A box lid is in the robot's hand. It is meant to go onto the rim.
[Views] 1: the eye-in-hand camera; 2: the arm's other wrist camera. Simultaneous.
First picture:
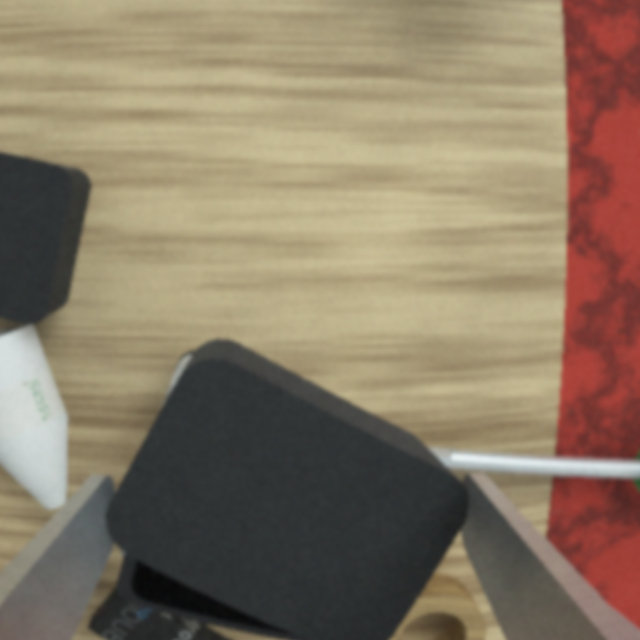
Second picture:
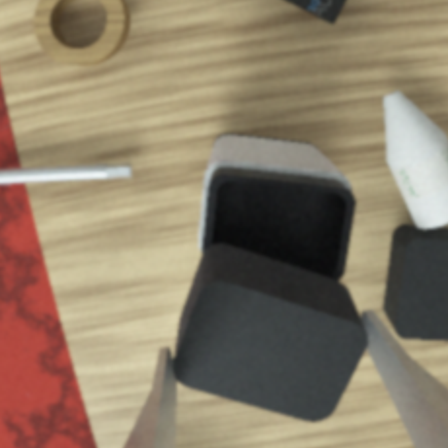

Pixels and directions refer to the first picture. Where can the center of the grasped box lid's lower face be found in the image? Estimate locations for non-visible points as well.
[281, 468]
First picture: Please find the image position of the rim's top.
[239, 567]
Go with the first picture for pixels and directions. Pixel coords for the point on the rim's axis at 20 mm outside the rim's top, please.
[238, 628]
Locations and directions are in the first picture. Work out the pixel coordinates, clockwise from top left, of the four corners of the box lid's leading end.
[207, 325], [438, 446], [349, 594], [121, 482]
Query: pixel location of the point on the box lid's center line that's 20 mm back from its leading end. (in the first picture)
[287, 507]
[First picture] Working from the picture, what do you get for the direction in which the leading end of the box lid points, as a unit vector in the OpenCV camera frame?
[-0.05, 0.08, 1.00]
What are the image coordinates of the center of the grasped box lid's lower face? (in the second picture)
[264, 310]
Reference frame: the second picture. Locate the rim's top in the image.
[278, 230]
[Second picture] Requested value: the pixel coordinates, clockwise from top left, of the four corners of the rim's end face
[209, 172], [358, 190], [342, 285], [199, 269]
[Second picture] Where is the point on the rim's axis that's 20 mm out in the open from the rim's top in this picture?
[283, 250]
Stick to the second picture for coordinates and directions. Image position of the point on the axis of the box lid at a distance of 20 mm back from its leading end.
[269, 346]
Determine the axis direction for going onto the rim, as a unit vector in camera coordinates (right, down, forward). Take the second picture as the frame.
[0.08, -0.33, 0.94]
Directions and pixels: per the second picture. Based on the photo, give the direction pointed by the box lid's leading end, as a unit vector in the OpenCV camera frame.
[0.06, -0.42, 0.91]
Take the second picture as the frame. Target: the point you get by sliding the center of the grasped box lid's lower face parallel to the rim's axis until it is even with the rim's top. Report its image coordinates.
[264, 305]
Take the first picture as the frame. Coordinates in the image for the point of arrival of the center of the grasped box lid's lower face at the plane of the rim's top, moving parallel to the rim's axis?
[279, 459]
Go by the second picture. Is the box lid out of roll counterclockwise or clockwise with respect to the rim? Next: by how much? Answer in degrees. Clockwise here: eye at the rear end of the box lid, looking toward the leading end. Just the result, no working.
Clockwise, 13°
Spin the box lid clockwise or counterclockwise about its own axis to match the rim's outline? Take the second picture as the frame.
Counterclockwise
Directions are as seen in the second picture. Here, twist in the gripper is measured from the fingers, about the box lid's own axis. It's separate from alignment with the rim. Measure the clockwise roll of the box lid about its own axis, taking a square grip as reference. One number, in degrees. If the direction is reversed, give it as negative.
29
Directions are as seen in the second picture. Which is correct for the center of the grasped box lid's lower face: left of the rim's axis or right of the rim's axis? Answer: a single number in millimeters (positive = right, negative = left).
-7.3
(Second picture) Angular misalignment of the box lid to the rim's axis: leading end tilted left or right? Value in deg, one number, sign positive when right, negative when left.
0
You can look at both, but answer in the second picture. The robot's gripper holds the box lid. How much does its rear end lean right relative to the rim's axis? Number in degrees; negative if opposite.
0
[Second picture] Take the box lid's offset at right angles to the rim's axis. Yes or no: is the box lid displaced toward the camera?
No
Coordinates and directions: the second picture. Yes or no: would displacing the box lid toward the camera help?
Yes
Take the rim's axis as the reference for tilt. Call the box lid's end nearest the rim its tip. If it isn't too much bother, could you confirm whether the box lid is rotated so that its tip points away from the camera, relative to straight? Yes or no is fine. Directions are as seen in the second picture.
No
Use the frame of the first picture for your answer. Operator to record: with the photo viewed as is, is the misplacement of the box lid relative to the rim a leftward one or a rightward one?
Rightward
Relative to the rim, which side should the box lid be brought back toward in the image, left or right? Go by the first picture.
Left
